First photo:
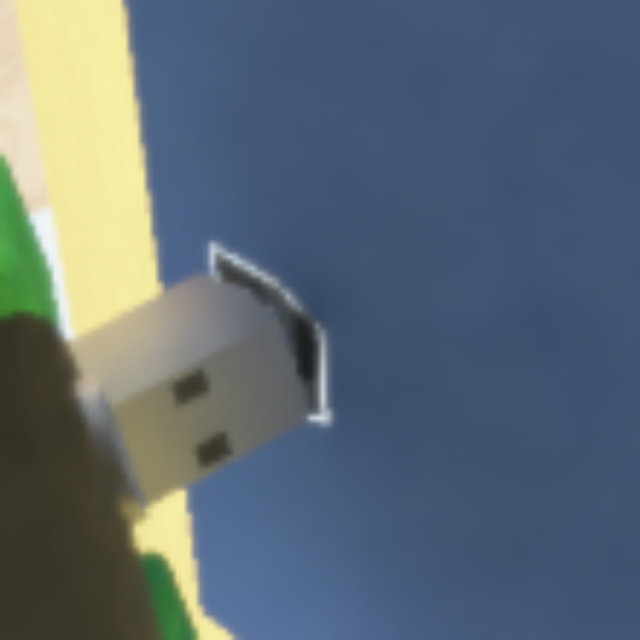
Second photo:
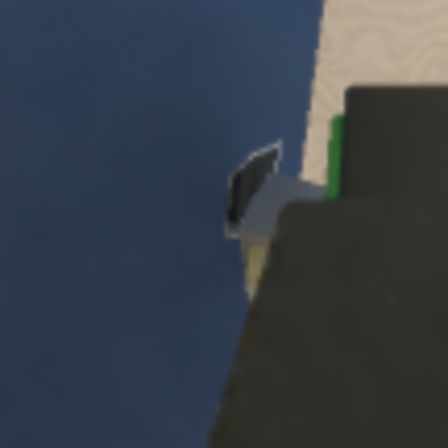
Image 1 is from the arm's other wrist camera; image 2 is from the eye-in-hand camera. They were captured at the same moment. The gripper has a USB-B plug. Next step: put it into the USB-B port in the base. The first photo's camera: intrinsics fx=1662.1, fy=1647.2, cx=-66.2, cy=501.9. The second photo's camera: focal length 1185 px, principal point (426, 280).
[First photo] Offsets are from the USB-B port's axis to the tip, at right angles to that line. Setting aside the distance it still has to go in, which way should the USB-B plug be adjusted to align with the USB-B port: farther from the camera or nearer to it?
Farther

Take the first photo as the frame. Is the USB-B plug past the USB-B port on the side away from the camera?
No

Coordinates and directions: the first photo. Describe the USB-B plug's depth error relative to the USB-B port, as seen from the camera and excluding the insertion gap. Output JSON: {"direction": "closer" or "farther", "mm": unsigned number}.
{"direction": "closer", "mm": 2.8}

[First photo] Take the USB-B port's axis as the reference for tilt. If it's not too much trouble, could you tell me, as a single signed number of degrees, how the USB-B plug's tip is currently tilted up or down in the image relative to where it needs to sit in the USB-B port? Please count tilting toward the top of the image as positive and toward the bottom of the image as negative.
-4.0°

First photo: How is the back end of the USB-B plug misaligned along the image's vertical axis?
Tilted up

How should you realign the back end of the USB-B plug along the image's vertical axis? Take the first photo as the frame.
Tilt it down

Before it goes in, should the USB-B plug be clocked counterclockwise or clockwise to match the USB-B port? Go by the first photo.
clockwise

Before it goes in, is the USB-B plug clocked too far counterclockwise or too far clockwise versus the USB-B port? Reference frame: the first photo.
counterclockwise

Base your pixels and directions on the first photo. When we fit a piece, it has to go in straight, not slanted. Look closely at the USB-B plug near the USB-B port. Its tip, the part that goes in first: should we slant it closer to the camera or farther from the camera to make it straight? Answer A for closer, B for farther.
B
